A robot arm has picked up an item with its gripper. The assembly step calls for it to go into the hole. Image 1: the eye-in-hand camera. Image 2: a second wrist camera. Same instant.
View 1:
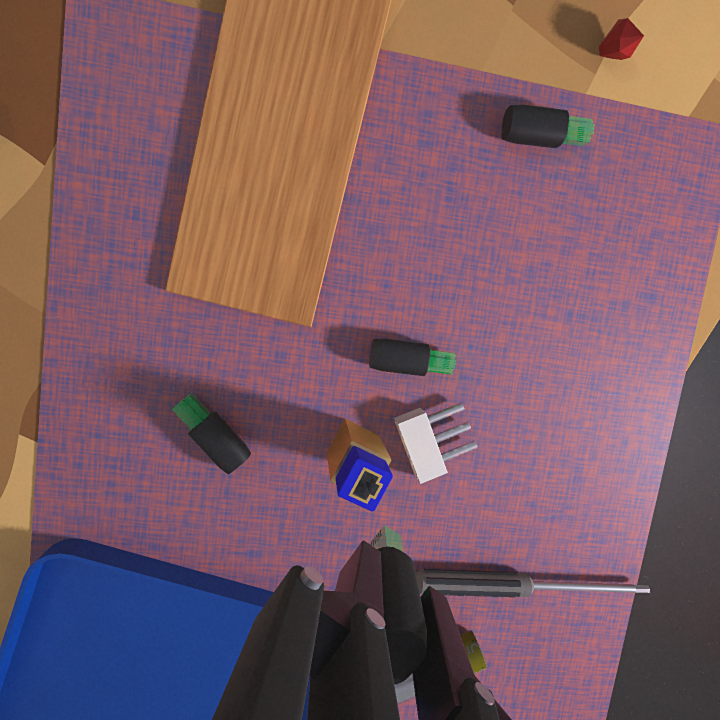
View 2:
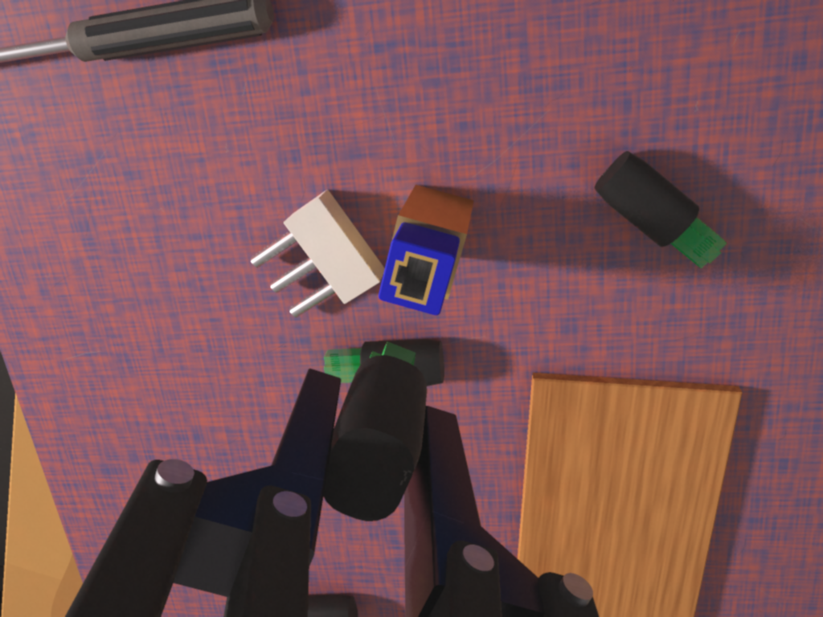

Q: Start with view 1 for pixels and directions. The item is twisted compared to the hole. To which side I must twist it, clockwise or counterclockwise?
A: Counterclockwise
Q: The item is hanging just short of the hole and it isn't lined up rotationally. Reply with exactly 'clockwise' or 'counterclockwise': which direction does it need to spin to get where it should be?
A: counterclockwise
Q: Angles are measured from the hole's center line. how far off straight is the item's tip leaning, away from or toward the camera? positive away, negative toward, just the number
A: -3°
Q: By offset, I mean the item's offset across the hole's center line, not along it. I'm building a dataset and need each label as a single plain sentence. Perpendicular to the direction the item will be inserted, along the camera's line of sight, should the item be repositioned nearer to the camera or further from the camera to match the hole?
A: It should be repositioned further from the camera.
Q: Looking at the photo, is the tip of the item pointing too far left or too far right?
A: It's pointing too far right.
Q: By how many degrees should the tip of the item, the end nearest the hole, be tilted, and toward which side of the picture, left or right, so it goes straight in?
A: 7° to the left
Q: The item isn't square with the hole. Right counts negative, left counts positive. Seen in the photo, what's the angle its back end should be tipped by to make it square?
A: -7°
